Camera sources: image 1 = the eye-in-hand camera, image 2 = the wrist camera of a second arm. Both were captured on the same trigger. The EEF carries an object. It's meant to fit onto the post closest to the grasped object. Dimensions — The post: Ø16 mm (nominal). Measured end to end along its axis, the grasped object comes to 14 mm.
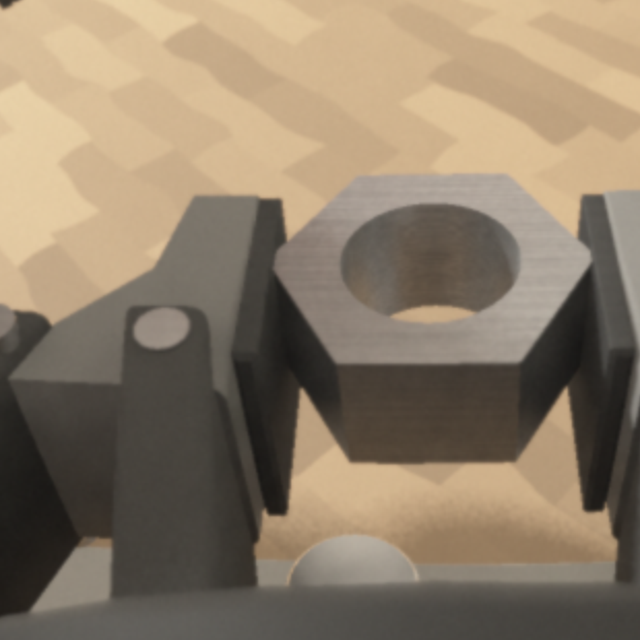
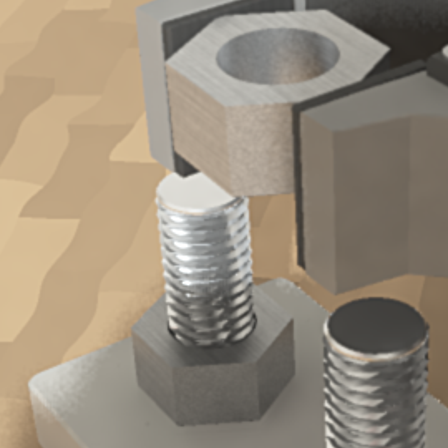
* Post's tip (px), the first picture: [352, 587]
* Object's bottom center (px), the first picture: [434, 363]
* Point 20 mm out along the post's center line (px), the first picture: [338, 488]
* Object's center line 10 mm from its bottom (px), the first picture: [431, 288]
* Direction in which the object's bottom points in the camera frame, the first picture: [0.03, 0.83, 0.55]
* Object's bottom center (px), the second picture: [282, 145]
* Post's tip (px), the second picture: [376, 325]
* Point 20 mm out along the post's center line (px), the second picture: [376, 209]
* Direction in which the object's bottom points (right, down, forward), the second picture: [0.02, 0.80, 0.61]
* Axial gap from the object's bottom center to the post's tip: 29.0 mm
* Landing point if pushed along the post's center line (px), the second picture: [289, 316]
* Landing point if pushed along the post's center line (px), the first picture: [436, 524]
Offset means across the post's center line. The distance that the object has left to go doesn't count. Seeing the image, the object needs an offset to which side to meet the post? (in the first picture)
The left
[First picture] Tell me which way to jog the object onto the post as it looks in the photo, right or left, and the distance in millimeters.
Left, 10.2 millimeters
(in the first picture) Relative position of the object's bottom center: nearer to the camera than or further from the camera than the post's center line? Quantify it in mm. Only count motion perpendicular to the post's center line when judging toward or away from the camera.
Further, 8.1 mm
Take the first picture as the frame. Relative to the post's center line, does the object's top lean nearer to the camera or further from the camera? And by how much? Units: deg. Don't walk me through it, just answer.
Further, 1 degree
